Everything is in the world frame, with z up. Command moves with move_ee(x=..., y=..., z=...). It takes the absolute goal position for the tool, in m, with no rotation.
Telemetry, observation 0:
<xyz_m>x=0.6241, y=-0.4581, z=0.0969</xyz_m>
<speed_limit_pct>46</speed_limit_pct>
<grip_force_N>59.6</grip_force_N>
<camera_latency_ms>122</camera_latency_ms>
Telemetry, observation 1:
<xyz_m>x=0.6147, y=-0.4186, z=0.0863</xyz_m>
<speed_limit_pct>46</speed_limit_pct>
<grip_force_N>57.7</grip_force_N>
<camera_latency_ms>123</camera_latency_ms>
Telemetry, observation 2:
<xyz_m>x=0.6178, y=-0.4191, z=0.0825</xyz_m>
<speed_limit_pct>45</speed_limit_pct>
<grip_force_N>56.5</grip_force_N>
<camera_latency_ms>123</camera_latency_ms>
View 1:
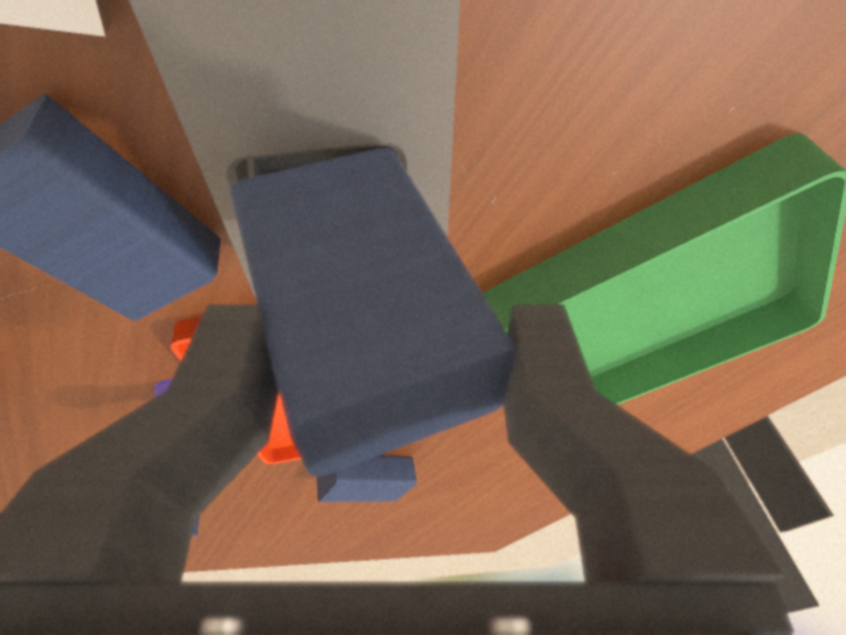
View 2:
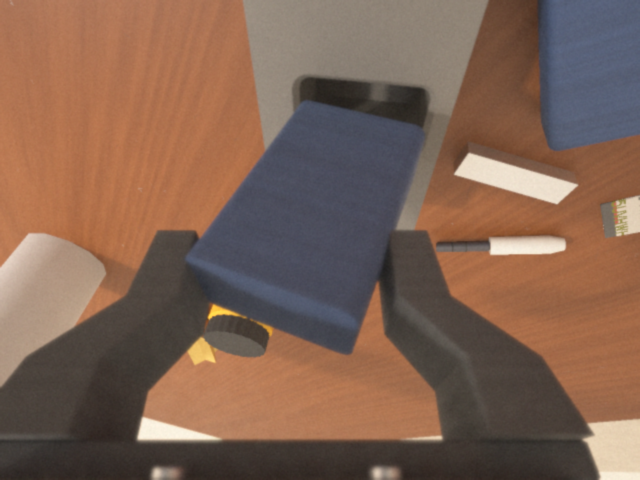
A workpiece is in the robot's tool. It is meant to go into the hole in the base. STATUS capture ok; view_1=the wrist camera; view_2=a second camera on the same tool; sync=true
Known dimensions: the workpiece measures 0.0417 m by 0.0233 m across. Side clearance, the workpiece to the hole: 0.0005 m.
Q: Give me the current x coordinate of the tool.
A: 0.6178 m

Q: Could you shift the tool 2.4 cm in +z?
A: move_ee(x=0.6178, y=-0.4191, z=0.1065)

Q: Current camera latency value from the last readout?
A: 123 ms
